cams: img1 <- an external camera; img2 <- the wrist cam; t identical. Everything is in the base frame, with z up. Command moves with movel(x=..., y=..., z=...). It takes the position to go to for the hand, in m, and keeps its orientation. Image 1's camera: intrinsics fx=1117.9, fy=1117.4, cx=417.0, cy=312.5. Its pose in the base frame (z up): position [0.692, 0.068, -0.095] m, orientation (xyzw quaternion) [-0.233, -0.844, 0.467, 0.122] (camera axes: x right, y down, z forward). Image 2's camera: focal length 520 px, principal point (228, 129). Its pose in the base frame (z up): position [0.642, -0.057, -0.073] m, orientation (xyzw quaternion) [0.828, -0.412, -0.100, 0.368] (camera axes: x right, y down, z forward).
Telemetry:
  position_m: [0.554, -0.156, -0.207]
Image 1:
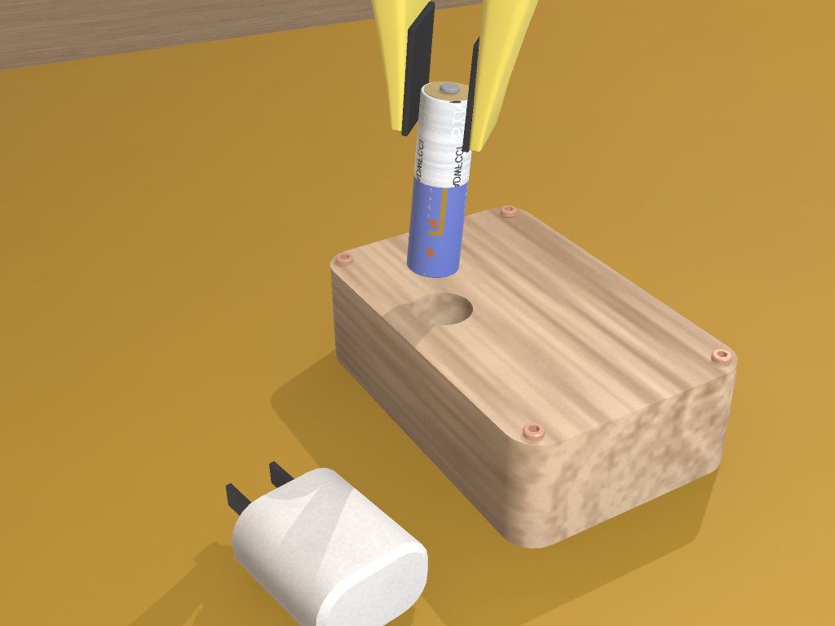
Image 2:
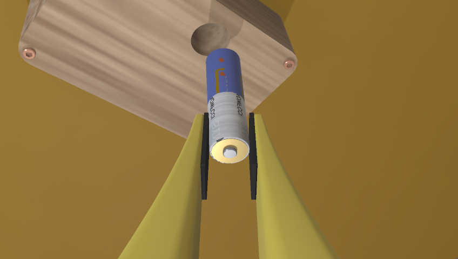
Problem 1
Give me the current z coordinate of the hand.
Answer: -0.207
